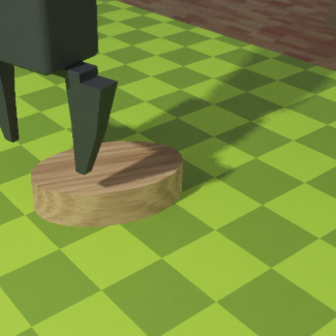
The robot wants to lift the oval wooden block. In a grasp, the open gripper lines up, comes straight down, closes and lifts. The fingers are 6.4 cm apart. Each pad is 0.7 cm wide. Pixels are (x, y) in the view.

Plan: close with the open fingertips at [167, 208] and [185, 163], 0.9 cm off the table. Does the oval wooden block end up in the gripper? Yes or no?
No
